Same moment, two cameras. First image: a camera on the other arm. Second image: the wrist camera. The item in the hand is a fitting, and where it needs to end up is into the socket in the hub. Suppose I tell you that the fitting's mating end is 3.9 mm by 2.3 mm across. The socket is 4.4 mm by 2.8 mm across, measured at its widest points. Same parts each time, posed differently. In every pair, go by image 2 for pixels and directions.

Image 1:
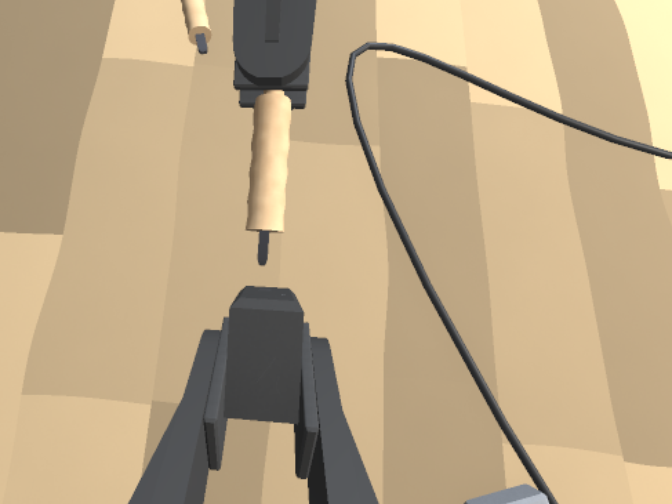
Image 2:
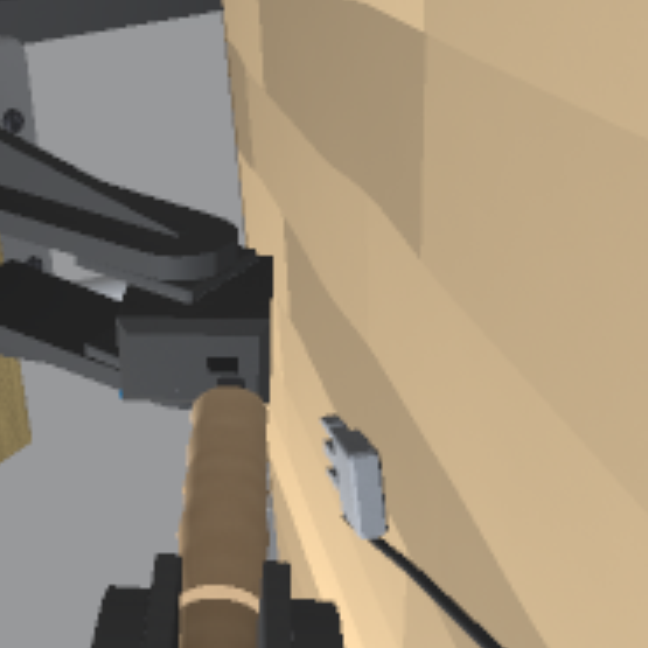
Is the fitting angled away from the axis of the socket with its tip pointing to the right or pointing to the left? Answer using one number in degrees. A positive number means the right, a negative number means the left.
-1
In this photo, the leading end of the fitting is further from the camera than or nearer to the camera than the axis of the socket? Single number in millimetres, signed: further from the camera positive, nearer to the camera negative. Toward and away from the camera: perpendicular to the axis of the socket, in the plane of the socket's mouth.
-1.2
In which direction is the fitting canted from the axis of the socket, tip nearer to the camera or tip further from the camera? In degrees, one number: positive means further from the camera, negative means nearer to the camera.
-1
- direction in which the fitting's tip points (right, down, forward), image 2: [0.09, -0.53, 0.85]
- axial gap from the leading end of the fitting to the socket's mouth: 5.7 mm

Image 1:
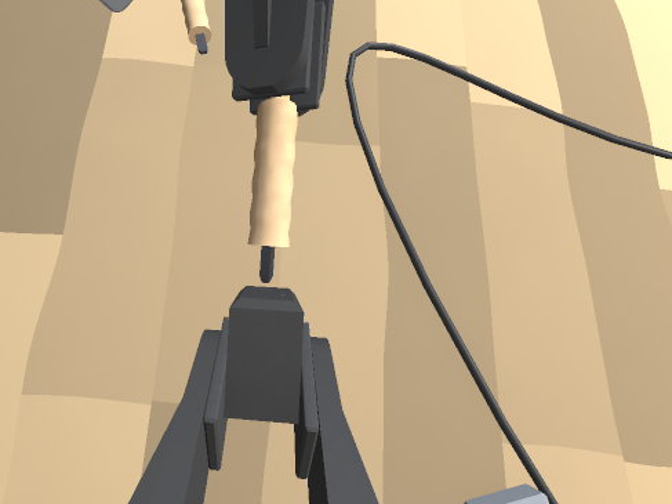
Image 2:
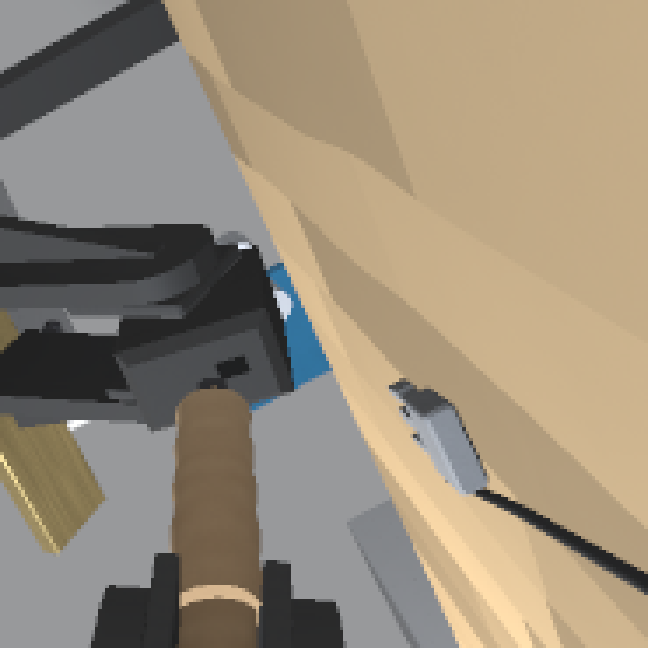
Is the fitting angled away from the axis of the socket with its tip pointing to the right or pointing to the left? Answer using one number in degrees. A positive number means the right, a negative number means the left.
0
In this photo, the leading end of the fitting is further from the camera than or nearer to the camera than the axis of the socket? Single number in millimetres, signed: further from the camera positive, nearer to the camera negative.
+1.0
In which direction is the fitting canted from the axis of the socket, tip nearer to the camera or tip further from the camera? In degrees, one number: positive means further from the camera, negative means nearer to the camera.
-1
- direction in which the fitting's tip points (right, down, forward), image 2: [0.03, -0.52, 0.85]
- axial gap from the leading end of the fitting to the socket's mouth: 2.1 mm

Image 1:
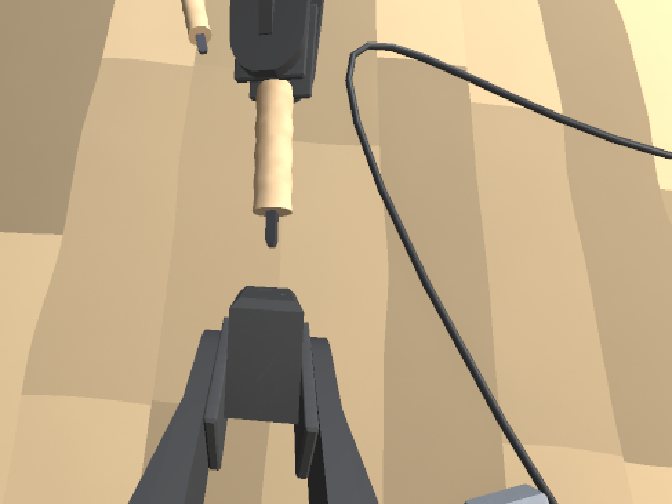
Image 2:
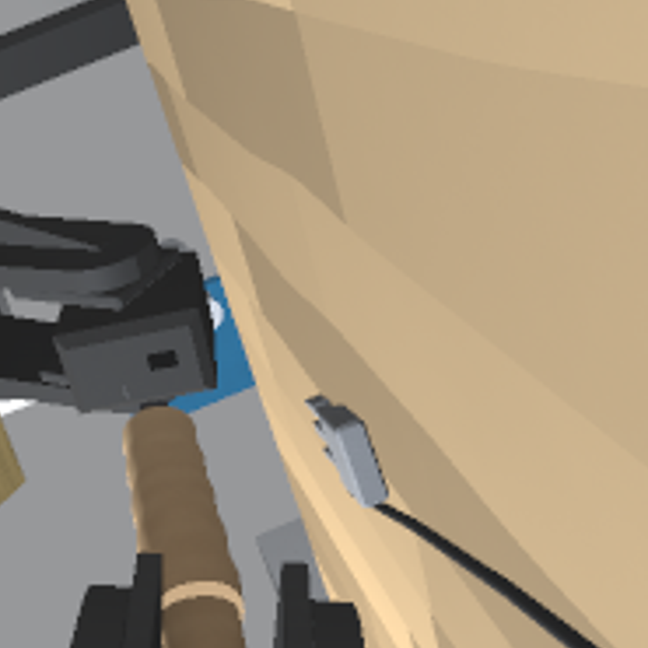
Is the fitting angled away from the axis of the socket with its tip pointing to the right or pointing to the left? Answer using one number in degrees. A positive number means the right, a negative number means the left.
-8
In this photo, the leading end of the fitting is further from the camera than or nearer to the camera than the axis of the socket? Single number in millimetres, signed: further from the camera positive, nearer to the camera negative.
+1.3
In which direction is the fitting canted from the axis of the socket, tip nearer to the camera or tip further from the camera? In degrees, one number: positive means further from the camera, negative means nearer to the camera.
+4
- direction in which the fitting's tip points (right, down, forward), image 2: [-0.13, -0.44, 0.89]
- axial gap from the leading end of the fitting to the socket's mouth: 10.4 mm

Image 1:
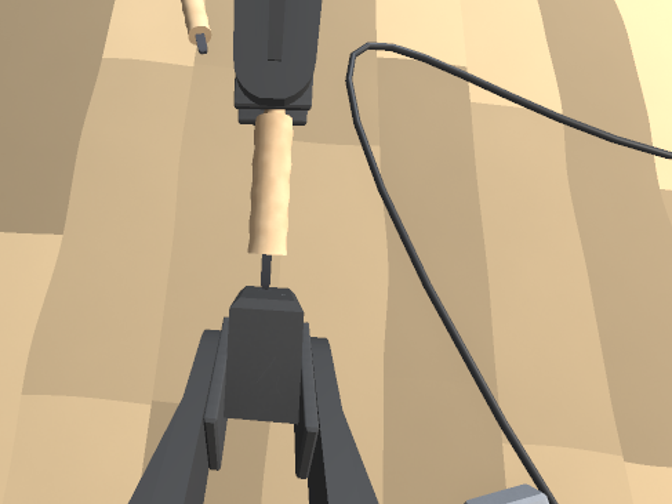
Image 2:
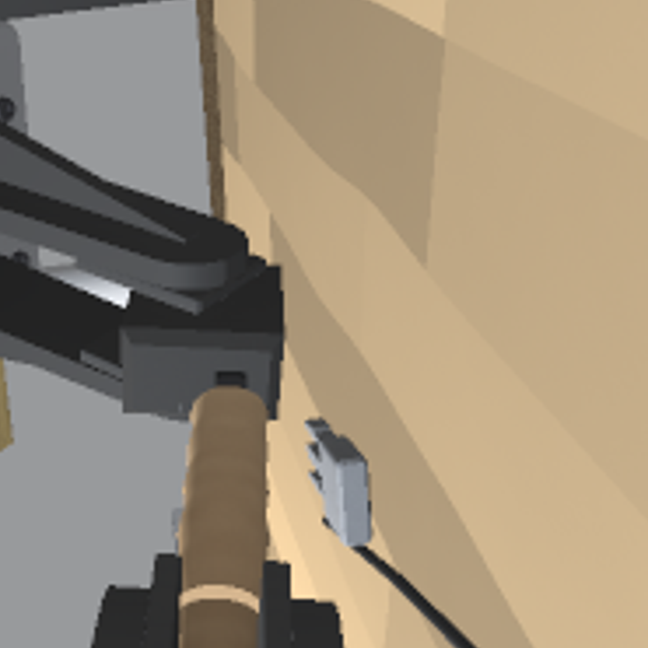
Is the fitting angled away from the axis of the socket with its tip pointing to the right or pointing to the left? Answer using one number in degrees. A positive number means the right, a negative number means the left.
0
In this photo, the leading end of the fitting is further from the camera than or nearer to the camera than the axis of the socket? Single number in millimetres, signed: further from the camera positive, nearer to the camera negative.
0.0
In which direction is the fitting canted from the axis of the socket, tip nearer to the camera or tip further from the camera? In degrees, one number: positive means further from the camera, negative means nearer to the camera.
0
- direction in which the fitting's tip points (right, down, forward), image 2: [0.09, -0.53, 0.85]
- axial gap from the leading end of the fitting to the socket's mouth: 0.2 mm
